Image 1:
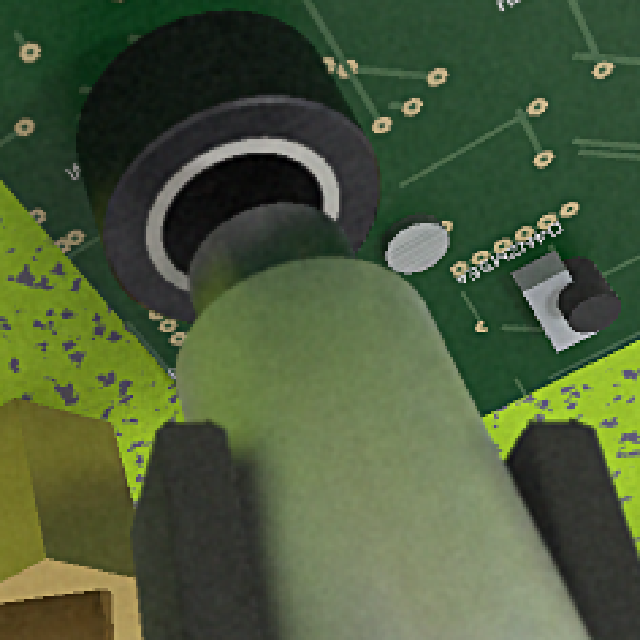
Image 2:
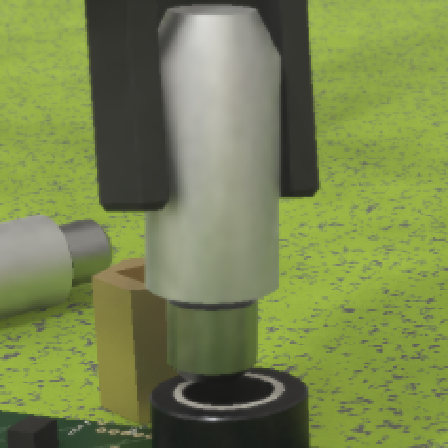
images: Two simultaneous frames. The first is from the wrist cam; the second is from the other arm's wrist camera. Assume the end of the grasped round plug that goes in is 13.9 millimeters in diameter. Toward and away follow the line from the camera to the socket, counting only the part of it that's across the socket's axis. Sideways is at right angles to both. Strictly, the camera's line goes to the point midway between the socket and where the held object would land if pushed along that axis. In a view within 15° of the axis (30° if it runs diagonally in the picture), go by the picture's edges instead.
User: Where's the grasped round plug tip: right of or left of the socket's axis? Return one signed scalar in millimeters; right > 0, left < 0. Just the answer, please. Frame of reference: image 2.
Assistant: -2.3

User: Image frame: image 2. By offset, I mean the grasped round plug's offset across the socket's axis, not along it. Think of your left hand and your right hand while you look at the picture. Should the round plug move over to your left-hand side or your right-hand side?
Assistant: It should move over to the right-hand side.
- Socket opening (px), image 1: [242, 221]
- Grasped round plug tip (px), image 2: [212, 373]
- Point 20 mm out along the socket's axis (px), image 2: [222, 264]
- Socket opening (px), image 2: [228, 390]
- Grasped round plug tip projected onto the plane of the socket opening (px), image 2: [213, 389]
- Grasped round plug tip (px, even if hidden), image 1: [263, 256]

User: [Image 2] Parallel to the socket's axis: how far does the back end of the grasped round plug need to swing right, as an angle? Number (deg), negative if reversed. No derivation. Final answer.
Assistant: -3
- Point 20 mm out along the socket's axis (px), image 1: [306, 373]
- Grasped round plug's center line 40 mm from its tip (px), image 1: [395, 612]
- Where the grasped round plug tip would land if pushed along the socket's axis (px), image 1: [255, 238]
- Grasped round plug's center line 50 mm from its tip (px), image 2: [212, 47]
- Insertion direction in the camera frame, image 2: [0.04, 0.98, 0.21]

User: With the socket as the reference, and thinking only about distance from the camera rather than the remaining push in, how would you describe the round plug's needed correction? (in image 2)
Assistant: Closer to the camera

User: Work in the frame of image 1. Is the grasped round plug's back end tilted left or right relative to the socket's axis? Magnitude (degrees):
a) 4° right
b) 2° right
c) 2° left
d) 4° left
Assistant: c

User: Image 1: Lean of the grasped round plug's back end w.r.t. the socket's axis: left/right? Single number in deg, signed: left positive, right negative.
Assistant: 2
